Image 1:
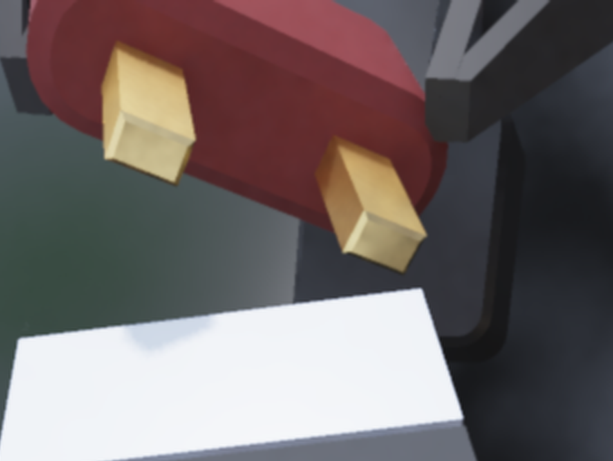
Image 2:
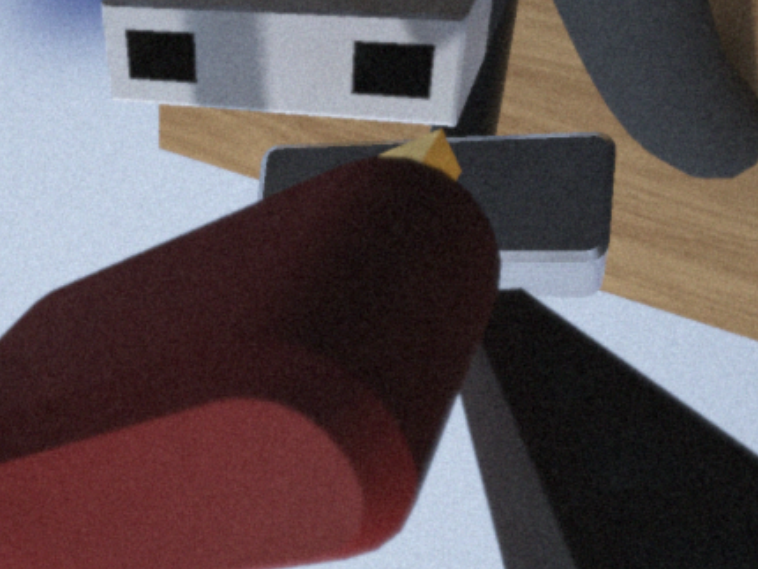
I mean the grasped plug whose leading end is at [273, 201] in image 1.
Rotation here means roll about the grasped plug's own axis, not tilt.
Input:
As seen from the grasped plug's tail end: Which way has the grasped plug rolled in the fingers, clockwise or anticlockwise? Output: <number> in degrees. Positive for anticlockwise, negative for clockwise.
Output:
+28

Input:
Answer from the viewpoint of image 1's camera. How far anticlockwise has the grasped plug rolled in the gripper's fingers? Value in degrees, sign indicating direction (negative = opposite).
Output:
-28
